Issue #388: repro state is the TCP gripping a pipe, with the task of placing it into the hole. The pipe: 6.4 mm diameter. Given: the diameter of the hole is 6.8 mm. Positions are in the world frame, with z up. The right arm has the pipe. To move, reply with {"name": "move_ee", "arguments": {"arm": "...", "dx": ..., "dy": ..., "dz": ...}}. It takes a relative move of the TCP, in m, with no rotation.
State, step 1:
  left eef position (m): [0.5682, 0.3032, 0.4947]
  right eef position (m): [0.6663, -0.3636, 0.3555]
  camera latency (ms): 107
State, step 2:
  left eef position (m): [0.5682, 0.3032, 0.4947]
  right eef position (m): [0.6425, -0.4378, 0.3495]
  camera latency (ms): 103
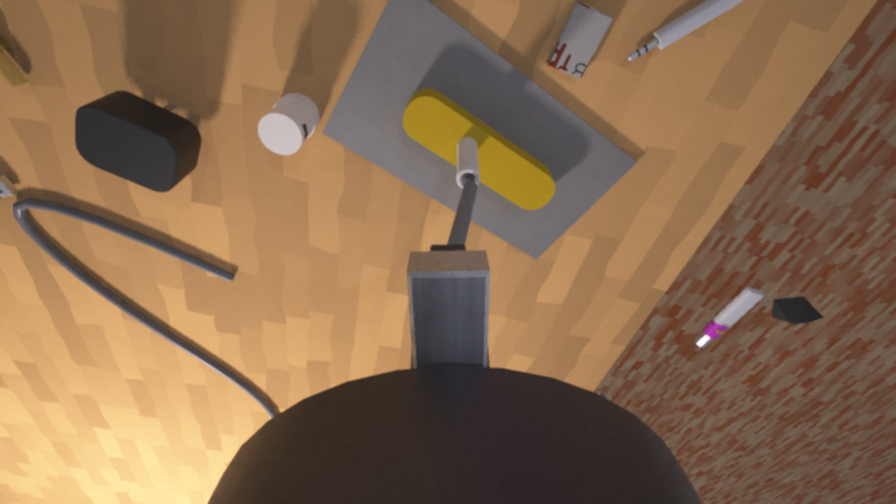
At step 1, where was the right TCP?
[0.6663, -0.3636, 0.3555]

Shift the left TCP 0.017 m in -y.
{"name": "move_ee", "arguments": {"arm": "left", "dx": 0.0000, "dy": -0.0170, "dz": 0.0000}}

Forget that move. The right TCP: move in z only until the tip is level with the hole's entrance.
{"name": "move_ee", "arguments": {"arm": "right", "dx": 0.0000, "dy": 0.0000, "dz": -0.0023}}
